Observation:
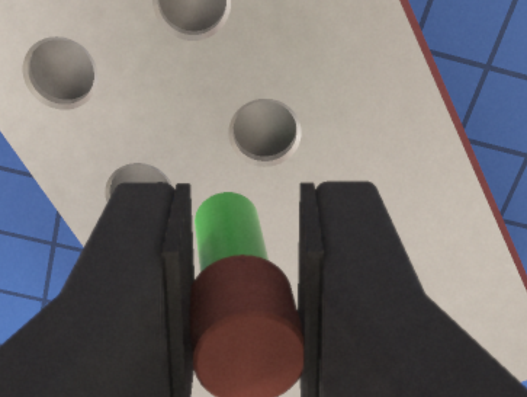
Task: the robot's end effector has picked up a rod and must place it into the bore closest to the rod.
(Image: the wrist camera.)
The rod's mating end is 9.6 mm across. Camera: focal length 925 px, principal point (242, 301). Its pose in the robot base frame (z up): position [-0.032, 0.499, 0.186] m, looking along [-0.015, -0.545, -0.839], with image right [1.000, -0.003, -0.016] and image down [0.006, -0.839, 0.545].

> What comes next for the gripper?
Tilt the rod's tail end 6 deg left, pivoting on its tip. Shift the rod 5.7 mm right and 3.6 mm to the near side. Then slide it straight in.
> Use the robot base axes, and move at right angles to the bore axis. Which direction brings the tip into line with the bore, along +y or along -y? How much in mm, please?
+y, 3.5 mm
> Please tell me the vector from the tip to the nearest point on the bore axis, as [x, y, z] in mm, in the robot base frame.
[5.8, 3.5, 0.0]
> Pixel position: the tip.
(226, 221)
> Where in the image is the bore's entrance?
(264, 133)
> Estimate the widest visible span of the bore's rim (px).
64 px
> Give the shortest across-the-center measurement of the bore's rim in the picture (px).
60 px
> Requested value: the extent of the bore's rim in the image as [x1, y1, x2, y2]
[233, 102, 296, 162]
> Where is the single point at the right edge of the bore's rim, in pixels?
(297, 134)
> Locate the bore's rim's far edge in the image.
(263, 163)
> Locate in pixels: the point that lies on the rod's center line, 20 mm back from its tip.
(239, 292)
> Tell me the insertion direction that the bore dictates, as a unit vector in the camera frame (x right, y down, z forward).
[0.02, -0.54, 0.84]
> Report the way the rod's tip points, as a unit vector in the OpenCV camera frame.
[-0.10, -0.54, 0.84]
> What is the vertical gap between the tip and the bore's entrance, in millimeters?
24.9 mm
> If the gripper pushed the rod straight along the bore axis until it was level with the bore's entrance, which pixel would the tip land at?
(231, 152)
